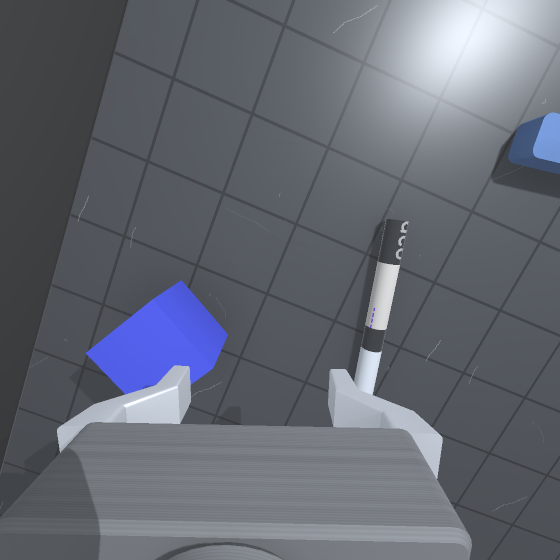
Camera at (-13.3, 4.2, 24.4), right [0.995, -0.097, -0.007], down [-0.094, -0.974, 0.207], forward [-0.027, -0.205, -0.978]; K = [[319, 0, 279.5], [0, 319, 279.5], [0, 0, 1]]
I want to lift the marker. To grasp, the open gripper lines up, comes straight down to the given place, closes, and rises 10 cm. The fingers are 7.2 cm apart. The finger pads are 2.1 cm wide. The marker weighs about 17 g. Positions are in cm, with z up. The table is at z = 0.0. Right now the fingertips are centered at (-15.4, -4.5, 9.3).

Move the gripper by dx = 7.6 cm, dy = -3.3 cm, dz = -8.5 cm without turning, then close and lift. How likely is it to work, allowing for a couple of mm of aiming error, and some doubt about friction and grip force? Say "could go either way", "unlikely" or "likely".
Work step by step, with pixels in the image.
Open fingertips: (321, 358) and (411, 360)
Their height above the table: 0.8 cm
Way in: clear.
The fingers overlap it by 0.8 cm from their tips.
Width at the pads: 1.7 cm
Once gripped, the pads press on it about 5° from head-on.
Weight: about 17 g
Center of mass: (378, 312), 3.6 cm horizontally from the middle of where it's gripped
The pads can hold that.
Answer: likely

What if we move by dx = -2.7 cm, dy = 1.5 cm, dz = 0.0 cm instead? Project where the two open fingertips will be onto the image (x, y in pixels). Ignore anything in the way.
(134, 362) and (274, 365)

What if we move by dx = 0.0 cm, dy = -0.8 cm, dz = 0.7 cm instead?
(189, 407) and (331, 410)

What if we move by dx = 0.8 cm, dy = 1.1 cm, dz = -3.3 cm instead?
(216, 338) and (333, 341)

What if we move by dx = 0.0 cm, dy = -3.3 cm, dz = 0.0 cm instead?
(199, 439) and (332, 442)

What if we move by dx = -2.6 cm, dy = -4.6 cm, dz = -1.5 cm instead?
(166, 444) and (286, 447)

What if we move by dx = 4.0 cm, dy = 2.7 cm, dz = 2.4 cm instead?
(258, 349) and (427, 353)

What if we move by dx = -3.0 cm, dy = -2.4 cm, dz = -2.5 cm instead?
(160, 402) and (277, 405)

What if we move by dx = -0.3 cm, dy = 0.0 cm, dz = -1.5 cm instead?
(192, 371) and (319, 374)
